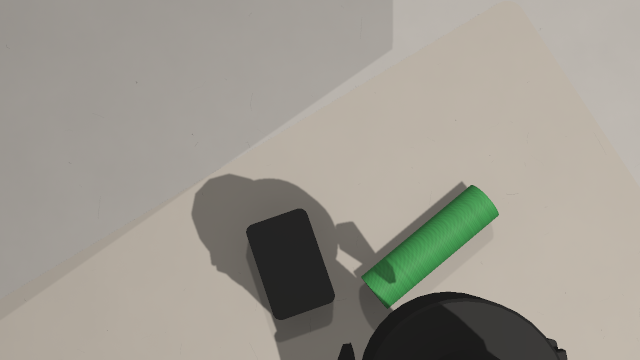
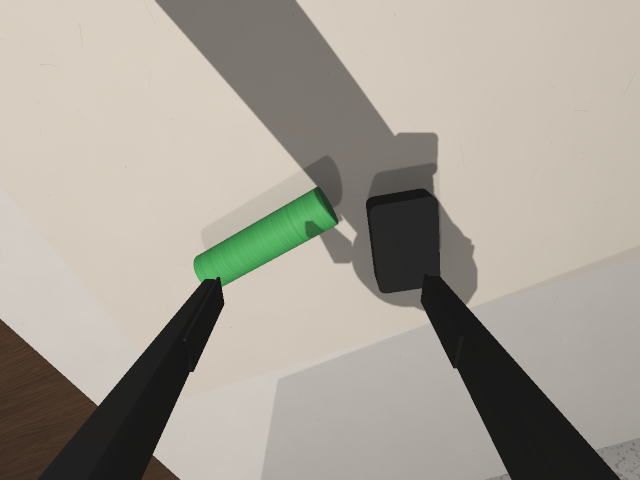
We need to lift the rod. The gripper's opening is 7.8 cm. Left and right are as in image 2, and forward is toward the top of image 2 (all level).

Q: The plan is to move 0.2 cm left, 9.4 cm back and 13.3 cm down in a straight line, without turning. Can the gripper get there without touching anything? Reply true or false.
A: true
